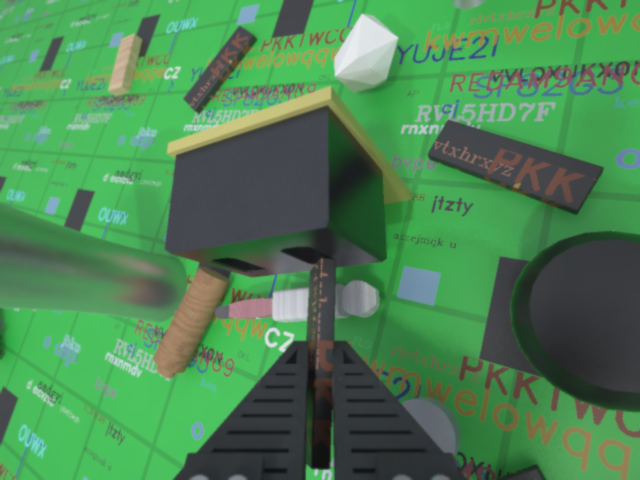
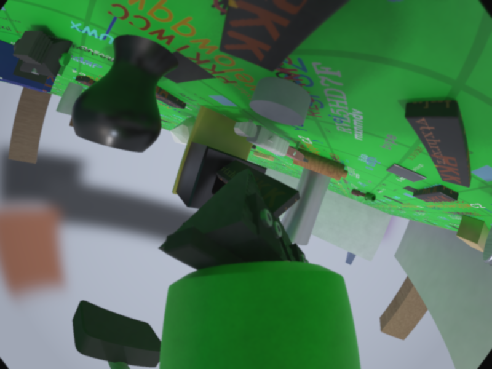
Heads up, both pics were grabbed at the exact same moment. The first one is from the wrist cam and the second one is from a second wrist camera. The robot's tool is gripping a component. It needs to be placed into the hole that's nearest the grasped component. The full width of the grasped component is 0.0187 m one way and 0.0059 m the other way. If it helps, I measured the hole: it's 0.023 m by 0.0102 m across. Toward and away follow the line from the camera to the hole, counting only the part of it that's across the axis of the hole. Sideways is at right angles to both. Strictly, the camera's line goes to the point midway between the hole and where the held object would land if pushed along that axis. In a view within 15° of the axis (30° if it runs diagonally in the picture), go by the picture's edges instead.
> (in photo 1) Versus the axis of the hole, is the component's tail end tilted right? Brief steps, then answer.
Tip at (322, 265)
50 mm back along its center line: (316, 415)
If it were straight, that would be at (322, 415)
The difference has a component of 6.6 px left
At about 3.1 px/mm, that's 6.6 / 3.1 = 2.1 mm
Its tail end leans asin(2.1 / 50) = 2° that way, so its tip points right
Answer: no
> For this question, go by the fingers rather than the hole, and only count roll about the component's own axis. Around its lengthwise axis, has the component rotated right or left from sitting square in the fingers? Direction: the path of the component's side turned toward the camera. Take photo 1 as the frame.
right
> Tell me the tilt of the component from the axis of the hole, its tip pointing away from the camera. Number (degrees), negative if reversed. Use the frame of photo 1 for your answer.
3
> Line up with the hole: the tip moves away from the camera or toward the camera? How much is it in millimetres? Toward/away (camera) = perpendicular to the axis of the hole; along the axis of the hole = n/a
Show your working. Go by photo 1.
Photo 1: tip at (322, 265), hole at (309, 256)
Photo 2: tip at (227, 168), hole at (221, 180)
Let g be the gap along the axis, d the offset away from photo 1's camera, and s the offset to the right in photo 1
s ≈ 4.4 mm
In photo 1 it looks 3.4 mm out along the axis: 0.97 g + 0.26 d = 3.4
In photo 2 it looks -10.0 mm across the axis (down is positive): -0.97 d - 0.26 s = -10.0
Solving: g = 1.1 mm, d = 9.1 mm
Answer: toward, 9.1 mm
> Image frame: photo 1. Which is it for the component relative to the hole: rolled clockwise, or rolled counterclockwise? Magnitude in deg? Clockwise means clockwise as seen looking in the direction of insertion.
clockwise, 41°
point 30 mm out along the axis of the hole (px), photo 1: (309, 347)
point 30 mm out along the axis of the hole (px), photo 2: (243, 193)
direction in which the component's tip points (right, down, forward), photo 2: [-0.53, -0.35, 0.77]
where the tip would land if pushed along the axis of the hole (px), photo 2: (226, 168)
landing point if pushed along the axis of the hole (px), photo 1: (322, 262)
